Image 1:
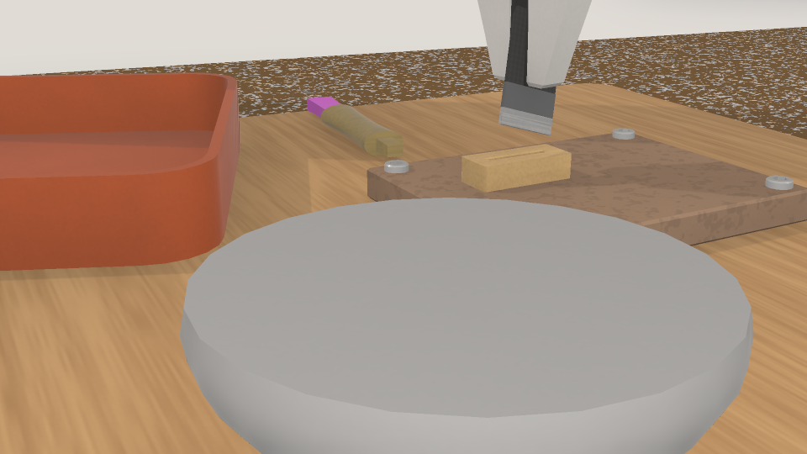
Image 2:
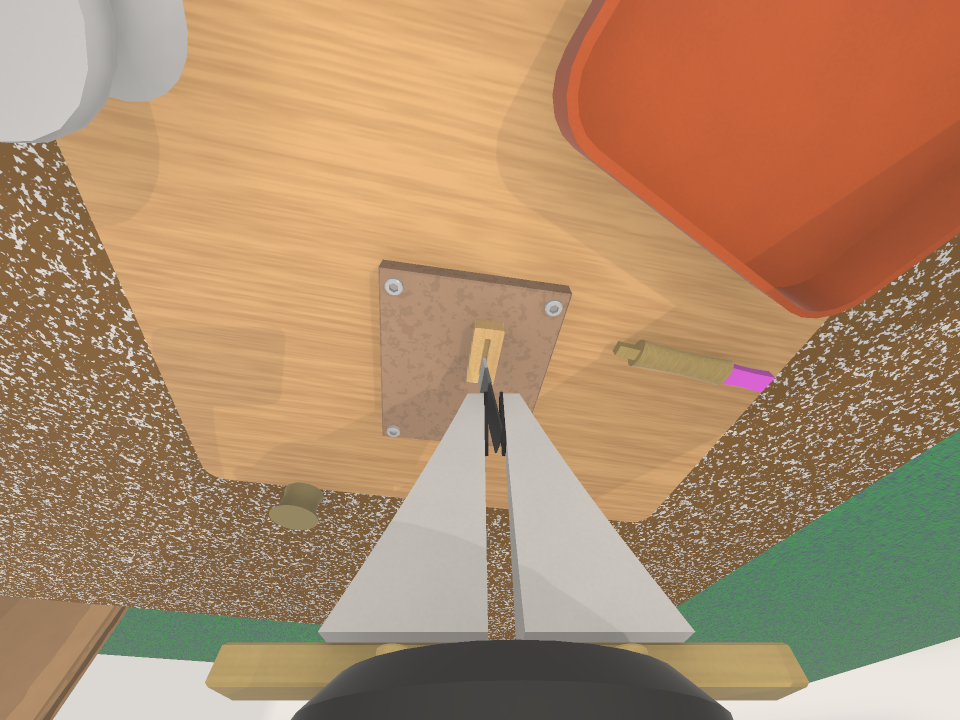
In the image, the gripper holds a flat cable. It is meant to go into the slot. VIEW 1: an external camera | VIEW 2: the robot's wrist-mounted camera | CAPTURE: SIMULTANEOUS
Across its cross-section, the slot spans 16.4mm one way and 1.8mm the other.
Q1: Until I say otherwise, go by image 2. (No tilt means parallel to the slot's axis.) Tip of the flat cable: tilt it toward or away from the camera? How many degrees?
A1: Away, 19°

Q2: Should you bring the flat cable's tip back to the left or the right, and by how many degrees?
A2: The right, 11°

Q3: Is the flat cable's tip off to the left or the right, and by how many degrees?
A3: The left, 11°

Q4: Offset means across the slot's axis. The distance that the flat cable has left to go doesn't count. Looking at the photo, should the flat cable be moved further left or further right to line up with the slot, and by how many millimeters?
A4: Further right, 1.2 mm

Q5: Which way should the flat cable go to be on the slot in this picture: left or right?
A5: right

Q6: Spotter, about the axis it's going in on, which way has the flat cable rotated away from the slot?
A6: Counterclockwise

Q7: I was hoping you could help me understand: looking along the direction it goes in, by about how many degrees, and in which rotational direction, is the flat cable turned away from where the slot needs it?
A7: 4° counterclockwise

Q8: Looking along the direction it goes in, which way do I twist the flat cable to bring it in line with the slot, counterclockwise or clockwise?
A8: Twist it 4° clockwise.

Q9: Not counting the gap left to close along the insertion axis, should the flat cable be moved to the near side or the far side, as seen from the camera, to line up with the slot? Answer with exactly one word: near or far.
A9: near

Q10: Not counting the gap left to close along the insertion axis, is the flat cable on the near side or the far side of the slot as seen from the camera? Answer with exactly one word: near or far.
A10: far

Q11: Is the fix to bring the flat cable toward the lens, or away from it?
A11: Toward the lens, 1.1 mm.

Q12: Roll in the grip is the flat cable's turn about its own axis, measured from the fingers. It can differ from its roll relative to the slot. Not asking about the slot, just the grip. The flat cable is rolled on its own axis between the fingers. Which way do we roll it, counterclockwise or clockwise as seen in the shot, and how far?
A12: Counterclockwise, 6°

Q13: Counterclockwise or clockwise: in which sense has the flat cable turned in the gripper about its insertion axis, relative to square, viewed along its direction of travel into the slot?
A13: Clockwise
